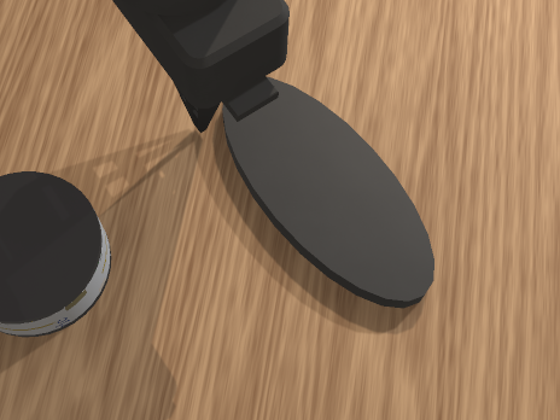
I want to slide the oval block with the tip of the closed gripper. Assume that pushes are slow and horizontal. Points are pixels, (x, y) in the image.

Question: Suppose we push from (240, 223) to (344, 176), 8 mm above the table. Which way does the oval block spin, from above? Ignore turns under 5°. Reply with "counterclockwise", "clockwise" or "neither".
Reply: neither
